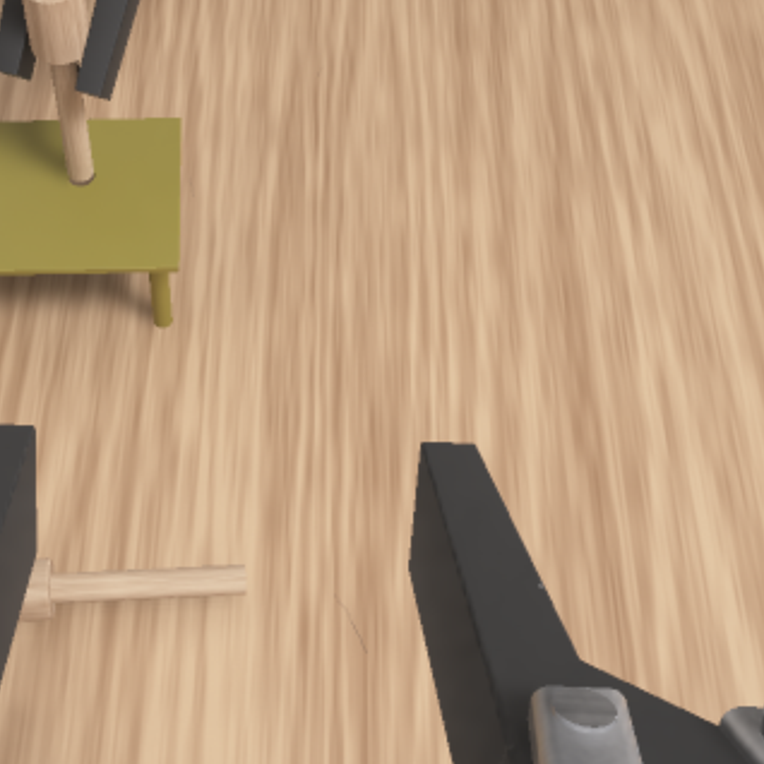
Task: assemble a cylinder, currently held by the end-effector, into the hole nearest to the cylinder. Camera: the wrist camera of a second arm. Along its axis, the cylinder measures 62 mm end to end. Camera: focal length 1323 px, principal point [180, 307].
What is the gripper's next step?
It's lined up and straight, so guide it straight in.
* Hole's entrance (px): [81, 176]
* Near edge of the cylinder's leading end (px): [82, 181]
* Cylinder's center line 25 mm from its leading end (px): [69, 102]
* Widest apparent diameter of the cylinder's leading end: 26 px
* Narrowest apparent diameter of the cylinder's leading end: 19 px
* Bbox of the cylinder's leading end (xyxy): [67, 162, 93, 181]
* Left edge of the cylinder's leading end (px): [67, 173]
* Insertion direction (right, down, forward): [0.04, 0.58, 0.81]
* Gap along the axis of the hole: 1.5 mm
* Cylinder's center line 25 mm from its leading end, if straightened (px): [69, 102]
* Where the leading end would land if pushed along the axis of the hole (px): [81, 175]
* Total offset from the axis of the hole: 0.1 mm
